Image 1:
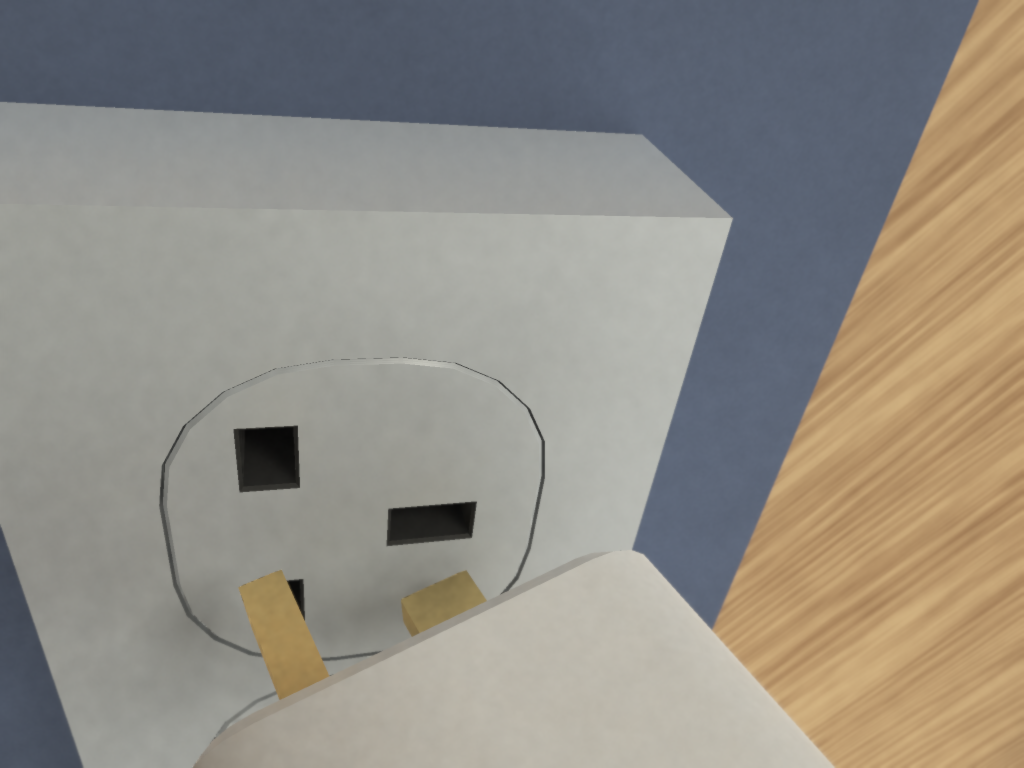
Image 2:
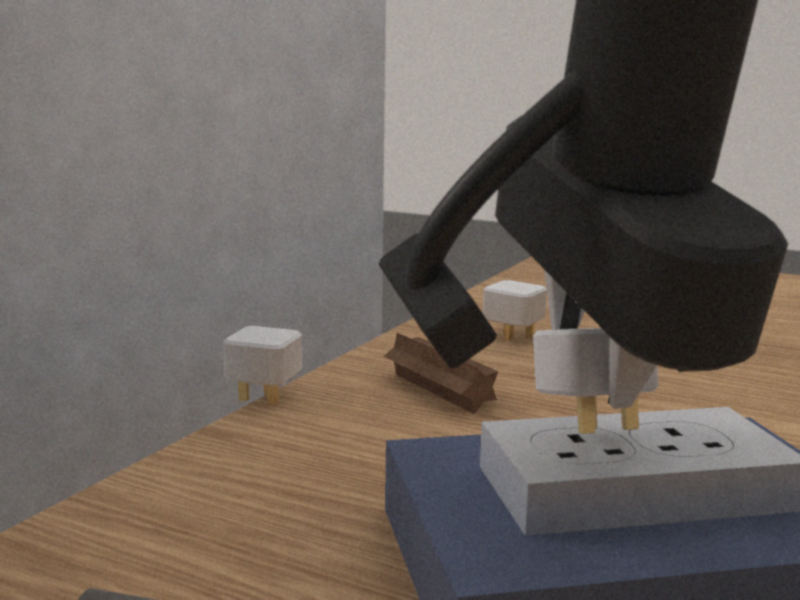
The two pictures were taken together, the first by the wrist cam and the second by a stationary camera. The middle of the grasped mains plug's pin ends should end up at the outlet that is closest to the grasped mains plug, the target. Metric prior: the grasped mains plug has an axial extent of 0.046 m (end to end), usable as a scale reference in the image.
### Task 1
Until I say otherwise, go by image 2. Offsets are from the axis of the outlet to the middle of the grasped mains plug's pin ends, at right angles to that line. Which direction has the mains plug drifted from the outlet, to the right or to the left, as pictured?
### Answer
It has drifted to the right.
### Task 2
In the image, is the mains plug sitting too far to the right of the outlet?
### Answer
Yes
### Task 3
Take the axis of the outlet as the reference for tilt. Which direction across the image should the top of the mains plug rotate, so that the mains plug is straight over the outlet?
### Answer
Right
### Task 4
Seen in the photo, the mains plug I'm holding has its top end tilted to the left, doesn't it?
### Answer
Yes
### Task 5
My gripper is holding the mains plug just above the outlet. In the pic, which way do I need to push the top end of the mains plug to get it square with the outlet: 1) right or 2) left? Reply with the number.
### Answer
1
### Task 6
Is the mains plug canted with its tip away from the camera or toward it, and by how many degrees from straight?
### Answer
Tip toward the camera, 15°
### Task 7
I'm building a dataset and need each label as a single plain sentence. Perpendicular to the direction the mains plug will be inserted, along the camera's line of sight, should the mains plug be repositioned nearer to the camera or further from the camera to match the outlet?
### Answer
It should be repositioned nearer to the camera.
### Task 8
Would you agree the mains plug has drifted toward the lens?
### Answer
No
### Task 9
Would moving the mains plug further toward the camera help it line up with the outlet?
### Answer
Yes
